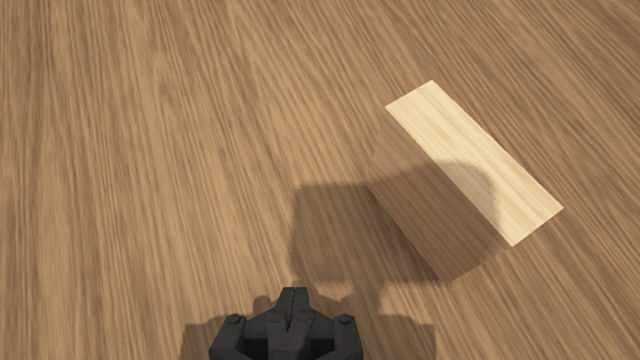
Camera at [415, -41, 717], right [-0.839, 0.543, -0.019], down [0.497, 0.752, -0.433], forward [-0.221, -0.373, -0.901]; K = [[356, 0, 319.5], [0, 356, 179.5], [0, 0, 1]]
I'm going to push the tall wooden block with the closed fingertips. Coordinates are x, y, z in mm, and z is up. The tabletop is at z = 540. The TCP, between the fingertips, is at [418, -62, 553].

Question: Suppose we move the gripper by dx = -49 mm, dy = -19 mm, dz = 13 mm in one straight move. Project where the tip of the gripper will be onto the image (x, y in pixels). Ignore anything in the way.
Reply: [363, 205]

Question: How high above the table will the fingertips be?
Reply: 26 mm

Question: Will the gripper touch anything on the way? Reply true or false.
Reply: true

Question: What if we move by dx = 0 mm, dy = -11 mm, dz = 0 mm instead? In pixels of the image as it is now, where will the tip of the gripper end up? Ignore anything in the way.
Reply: [283, 286]

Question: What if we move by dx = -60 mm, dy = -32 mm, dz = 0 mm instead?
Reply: [364, 183]

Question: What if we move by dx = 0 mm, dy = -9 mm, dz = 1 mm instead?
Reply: [285, 290]
